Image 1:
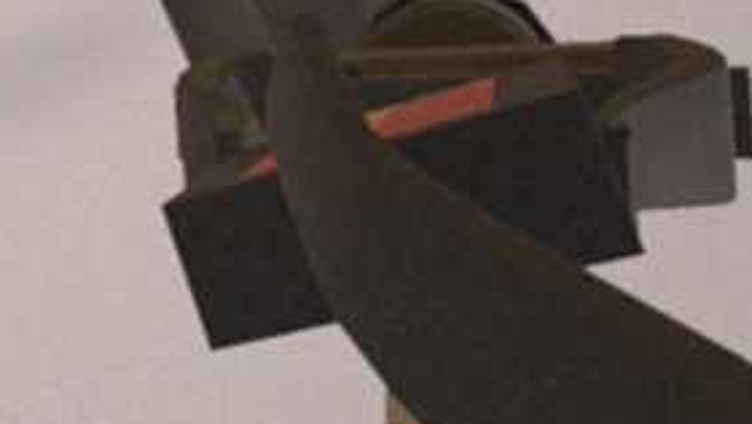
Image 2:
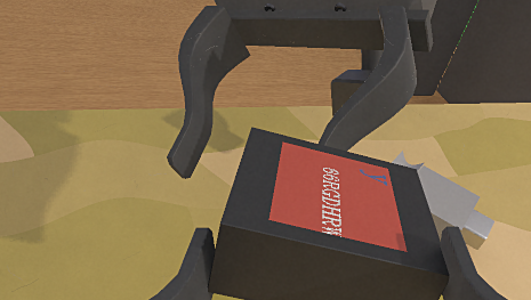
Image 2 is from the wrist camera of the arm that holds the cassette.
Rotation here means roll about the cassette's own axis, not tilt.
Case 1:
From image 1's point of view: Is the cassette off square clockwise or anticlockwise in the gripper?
Anticlockwise
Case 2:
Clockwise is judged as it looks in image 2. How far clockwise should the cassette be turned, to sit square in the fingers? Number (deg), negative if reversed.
-16
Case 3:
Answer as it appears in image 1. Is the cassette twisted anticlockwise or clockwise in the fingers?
Anticlockwise
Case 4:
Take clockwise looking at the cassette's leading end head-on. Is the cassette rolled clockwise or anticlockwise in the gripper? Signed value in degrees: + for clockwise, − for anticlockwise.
-16
